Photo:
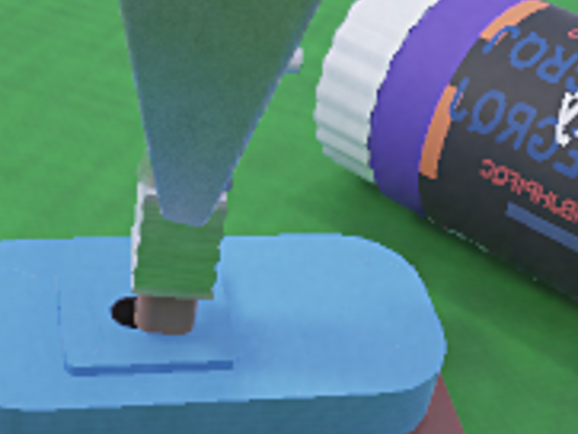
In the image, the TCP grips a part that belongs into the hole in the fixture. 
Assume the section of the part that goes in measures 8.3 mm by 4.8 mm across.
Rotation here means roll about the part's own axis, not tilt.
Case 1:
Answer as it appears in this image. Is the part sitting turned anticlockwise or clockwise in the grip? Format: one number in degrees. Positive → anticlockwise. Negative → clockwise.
11
